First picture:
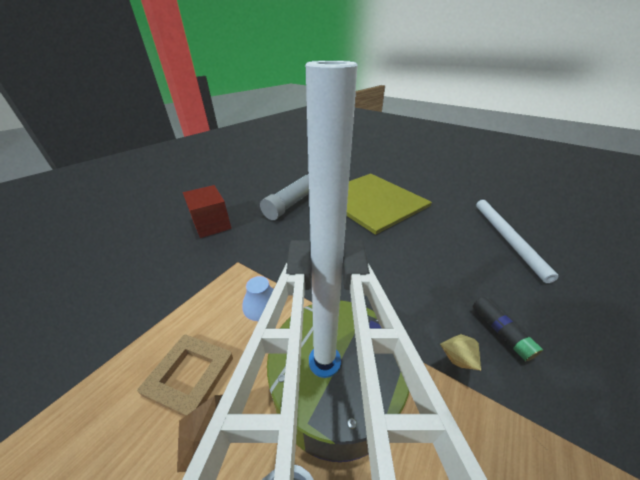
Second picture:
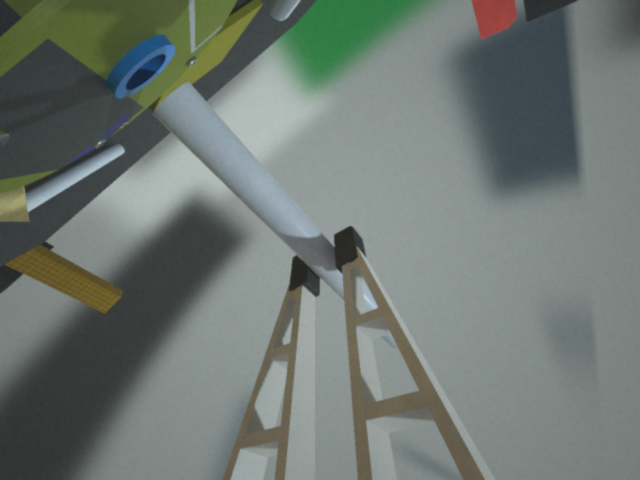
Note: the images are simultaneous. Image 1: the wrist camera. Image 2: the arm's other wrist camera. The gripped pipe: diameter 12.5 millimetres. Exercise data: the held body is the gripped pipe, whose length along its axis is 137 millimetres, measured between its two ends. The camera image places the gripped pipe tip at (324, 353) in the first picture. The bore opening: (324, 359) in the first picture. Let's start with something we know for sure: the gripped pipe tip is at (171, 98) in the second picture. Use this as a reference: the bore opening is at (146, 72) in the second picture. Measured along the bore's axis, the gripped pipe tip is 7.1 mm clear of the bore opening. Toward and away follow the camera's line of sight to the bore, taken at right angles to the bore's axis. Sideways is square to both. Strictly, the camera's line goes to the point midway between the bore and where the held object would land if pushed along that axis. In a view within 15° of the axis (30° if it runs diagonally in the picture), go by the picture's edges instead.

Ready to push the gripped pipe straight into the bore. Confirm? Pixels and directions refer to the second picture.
Yes. It's lined up and straight, so push it straight in.
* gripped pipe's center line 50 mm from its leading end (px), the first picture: (326, 296)
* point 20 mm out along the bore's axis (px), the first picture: (325, 341)
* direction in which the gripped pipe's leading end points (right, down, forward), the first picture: [0.00, 0.78, 0.62]
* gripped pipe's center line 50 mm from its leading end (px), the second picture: (293, 227)
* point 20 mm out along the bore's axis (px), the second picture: (211, 140)
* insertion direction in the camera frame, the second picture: [-0.58, -0.64, -0.51]
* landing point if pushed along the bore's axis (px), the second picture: (146, 72)
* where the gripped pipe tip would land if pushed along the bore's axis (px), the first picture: (324, 359)
